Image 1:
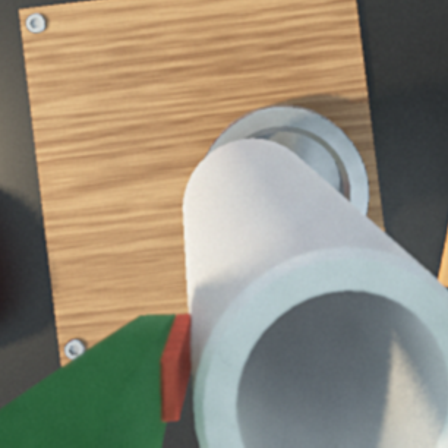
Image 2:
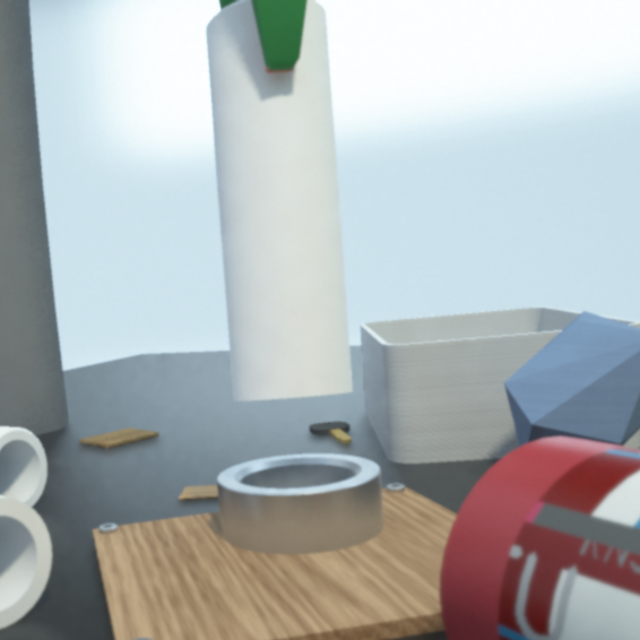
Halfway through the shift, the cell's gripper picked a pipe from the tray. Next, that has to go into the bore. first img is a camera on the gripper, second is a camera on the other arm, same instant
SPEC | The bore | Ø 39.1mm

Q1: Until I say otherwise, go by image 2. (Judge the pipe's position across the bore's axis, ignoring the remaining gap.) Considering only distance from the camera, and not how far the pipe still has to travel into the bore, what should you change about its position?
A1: Move it farther from the camera
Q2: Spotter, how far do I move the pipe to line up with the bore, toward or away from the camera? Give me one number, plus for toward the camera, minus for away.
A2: -9.4 mm
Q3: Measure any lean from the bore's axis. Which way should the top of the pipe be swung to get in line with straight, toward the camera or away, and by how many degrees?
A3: Toward the camera, 7°
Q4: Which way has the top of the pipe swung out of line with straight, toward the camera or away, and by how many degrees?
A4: Away from the camera, 7°
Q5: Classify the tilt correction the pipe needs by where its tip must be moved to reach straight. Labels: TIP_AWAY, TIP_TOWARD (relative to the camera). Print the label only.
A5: TIP_AWAY
